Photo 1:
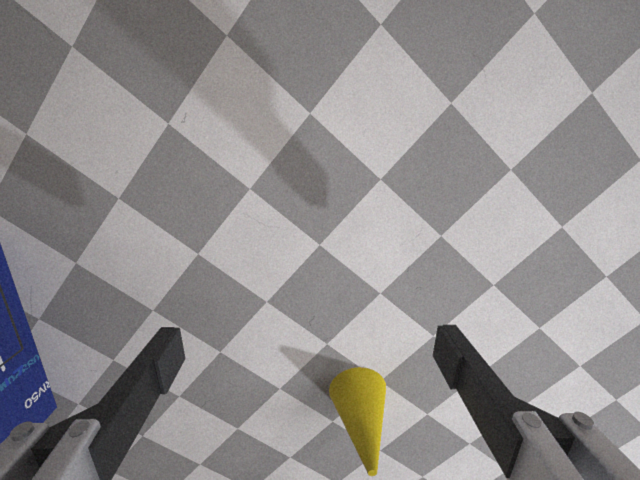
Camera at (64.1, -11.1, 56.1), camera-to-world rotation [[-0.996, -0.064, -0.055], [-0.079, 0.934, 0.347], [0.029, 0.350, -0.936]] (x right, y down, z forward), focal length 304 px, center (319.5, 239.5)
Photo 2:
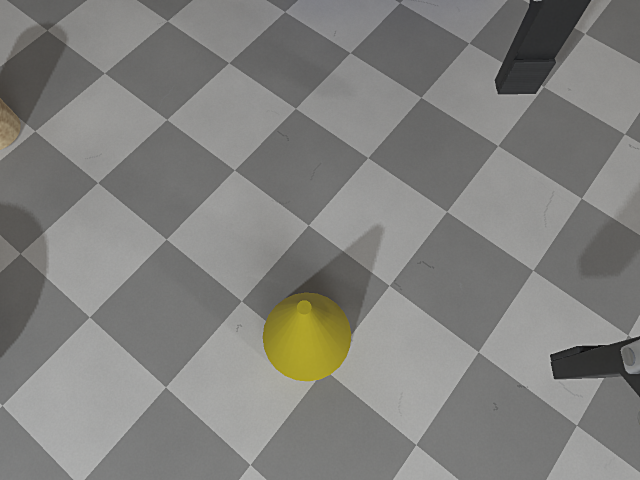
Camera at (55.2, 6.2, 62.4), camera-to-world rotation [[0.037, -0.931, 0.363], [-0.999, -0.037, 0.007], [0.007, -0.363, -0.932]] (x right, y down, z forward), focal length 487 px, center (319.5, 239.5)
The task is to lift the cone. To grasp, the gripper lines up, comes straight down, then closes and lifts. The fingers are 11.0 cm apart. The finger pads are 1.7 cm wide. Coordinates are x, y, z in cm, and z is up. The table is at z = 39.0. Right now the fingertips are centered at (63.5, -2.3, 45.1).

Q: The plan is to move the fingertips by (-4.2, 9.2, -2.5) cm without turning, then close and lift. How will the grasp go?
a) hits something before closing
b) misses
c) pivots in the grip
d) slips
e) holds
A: e

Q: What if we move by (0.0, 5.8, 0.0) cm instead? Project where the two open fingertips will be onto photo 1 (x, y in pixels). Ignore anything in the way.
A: (192, 438) and (411, 434)

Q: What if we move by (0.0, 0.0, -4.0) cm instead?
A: (211, 294) and (407, 293)

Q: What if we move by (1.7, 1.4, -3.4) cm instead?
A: (177, 321) and (375, 319)
